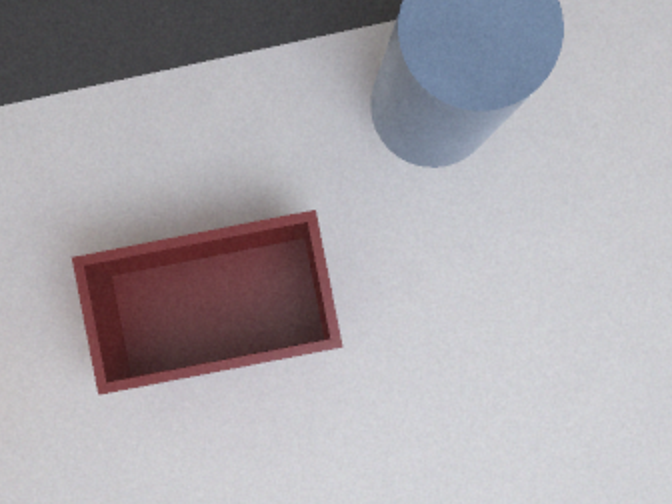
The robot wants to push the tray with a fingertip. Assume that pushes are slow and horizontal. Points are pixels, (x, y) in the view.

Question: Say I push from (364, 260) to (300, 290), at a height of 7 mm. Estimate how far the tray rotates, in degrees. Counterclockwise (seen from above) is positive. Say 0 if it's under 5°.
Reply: 0
